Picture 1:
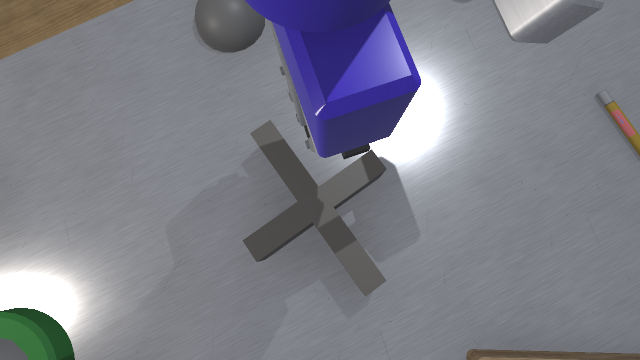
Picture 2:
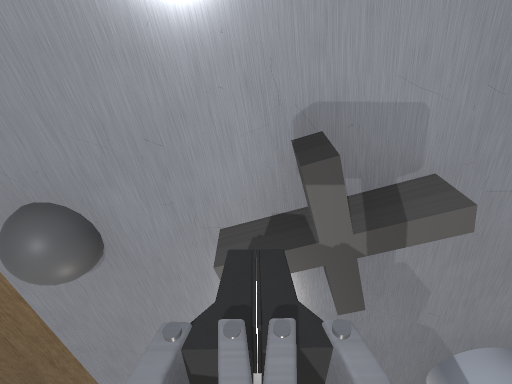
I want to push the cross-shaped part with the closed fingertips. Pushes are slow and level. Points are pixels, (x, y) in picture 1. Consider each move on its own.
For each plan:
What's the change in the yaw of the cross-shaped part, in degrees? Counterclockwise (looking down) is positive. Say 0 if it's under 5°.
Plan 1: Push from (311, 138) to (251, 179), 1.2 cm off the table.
42
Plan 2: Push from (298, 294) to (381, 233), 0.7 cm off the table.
41
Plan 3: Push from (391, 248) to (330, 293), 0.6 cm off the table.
-38
